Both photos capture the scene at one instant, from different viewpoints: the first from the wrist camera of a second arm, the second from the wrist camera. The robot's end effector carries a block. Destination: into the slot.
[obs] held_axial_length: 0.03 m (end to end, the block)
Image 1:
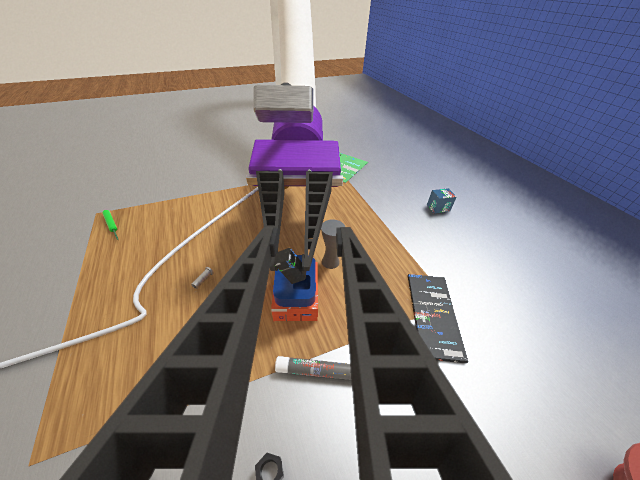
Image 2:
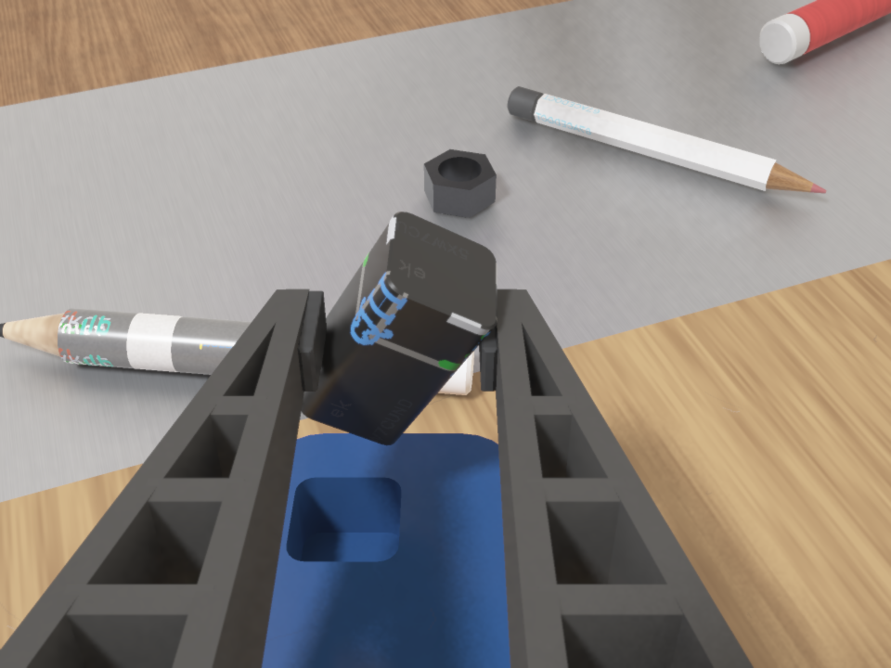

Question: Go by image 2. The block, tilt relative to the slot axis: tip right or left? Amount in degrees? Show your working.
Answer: Tip at (352, 391)
20 mm back along its center line: (412, 311)
If it were straight, that would be at (343, 284)
The difference has a component of 65.3 px right
At about 7.16 px/mm, that's 65.3 / 7.16 = 9.1 mm
Its back end leans asin(9.1 / 20) = 27° that way, so its tip points left
=> left, 27 deg
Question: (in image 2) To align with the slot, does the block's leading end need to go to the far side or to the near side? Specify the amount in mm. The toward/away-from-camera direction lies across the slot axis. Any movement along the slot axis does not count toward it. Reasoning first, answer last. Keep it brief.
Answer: Image 2: tip at (352, 391), slot at (345, 517)
Image 1: tip at (298, 275), slot at (301, 282)
Let g be the gap along the axis, d the offset away from image 2's camera, and s the offset to the right in image 2
s ≈ 2.8 mm
In image 2 it looks 18.8 mm out along the axis: 0.66 g + 0.75 d - 0.01 s = 18.8
In image 1 it looks 6.2 mm out along the axis: 0.52 g - 0.85 d - 0.07 s = 6.2
Solving: g = 21.9 mm, d = 5.9 mm
=> near side, 5.9 mm
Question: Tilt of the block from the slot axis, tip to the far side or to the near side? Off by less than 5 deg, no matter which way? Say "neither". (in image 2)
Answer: far side
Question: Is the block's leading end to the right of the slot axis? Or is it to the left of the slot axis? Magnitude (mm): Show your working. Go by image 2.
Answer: Tip at (352, 391), slot at (345, 517)
Gap along the axis ≈ 21.8 mm
Pushed straight in, it lands at (360, 489)
Its miss has a component of 17.0 px right
Scale that way ≈ 6.12 px/mm
Offset = 17.0 / 6.12 = 2.8 mm
=> right, 2.8 mm
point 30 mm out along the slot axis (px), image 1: (300, 265)
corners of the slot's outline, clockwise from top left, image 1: (293, 274), (310, 274), (310, 289), (292, 289)
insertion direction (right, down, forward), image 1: [-0.03, 0.64, 0.77]
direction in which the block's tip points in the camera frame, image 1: [0.46, 0.67, 0.59]
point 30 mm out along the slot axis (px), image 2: (331, 377)
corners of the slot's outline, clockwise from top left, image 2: (297, 477), (402, 477), (398, 561), (283, 561)
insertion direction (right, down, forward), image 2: [0.00, 0.79, 0.62]
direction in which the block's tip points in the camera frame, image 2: [-0.48, 0.59, 0.65]
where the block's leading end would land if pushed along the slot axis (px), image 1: (299, 287)
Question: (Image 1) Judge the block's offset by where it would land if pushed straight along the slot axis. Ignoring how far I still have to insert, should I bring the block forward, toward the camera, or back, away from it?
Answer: I should bring it back.
